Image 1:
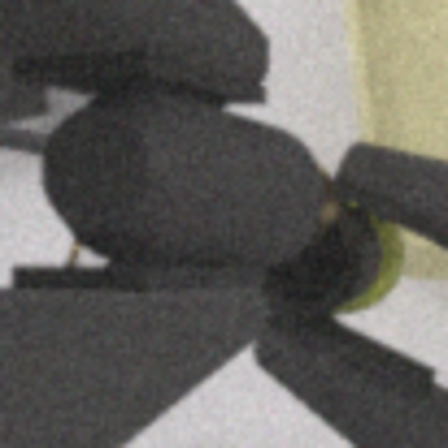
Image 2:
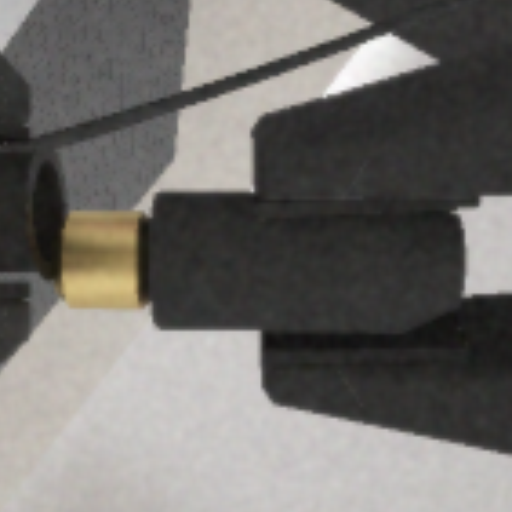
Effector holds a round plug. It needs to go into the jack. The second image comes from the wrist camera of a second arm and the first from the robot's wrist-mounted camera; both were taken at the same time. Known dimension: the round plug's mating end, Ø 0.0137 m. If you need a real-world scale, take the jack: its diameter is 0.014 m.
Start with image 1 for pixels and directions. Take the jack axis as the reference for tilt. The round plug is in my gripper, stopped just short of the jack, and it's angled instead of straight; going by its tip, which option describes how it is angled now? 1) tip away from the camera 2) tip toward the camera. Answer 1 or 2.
2
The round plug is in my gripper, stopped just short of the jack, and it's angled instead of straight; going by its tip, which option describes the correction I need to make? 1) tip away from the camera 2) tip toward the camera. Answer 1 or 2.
1
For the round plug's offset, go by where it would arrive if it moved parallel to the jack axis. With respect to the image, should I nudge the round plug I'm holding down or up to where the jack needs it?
down
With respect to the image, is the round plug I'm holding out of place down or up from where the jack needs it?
up
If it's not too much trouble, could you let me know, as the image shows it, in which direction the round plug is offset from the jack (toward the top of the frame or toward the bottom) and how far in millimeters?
Toward the top of the frame, 7.5 mm
